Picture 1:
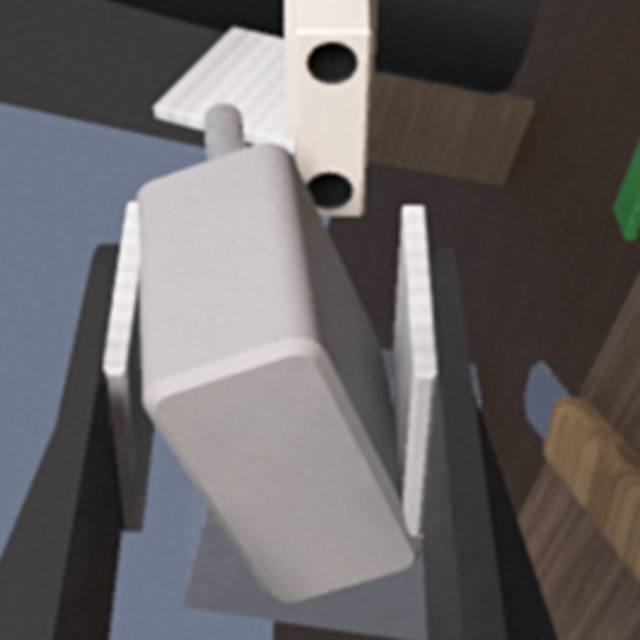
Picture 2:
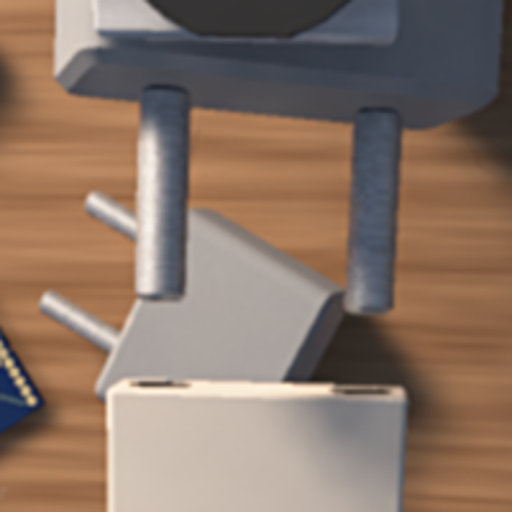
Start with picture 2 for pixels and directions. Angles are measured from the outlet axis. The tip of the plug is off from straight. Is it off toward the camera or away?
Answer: toward
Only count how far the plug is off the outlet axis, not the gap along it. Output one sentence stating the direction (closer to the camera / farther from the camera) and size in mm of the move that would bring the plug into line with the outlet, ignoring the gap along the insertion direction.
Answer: Move it 9.2 mm farther from the camera.
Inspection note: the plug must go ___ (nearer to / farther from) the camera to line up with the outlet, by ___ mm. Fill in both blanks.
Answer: Farther from, 9.2 mm
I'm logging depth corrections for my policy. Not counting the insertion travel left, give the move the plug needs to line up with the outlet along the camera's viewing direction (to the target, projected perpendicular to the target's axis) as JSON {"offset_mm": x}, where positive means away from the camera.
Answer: {"offset_mm": 9.2}
